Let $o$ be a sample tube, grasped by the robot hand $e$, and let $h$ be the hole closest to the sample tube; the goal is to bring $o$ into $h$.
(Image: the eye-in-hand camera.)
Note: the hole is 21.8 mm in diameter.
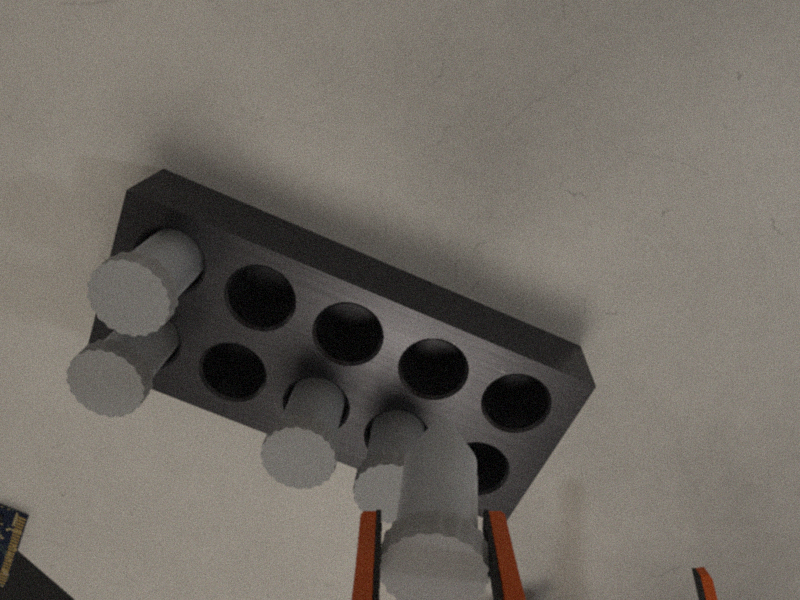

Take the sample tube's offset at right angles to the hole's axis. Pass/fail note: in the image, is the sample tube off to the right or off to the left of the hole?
Off to the right
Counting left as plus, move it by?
3.6 mm
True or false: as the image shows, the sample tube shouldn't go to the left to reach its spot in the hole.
False
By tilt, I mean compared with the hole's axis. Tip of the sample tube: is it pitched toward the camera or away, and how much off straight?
Toward, 2°
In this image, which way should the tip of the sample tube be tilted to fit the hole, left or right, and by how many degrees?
Left, 2 degrees
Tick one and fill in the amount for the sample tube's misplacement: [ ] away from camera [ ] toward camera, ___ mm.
Toward camera, 2.7 mm
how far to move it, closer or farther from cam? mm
farther, 2.7 mm
